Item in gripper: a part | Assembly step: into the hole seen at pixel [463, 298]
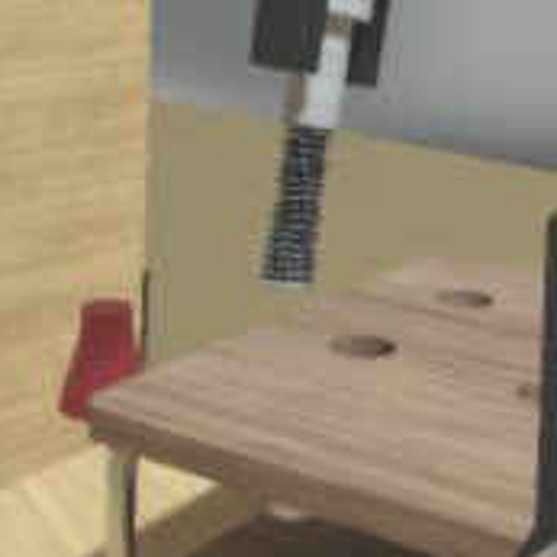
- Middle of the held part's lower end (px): [286, 285]
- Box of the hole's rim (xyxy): [433, 289, 494, 308]
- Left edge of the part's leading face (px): [258, 282]
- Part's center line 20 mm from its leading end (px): [300, 188]
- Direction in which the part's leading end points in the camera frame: [-0.14, 0.99, -0.07]
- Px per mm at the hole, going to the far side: 1.5
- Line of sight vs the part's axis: 85°
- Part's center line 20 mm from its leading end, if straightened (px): [290, 190]
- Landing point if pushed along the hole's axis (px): [285, 298]
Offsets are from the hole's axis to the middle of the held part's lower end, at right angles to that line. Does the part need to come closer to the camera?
No.
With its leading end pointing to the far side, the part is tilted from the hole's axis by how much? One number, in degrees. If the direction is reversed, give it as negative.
-12
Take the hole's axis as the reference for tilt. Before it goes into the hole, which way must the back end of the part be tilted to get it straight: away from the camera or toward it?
The back end must be tilted 12° toward the camera.
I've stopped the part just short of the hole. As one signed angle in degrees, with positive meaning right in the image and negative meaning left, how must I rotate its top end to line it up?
-5°
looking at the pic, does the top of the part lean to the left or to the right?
right
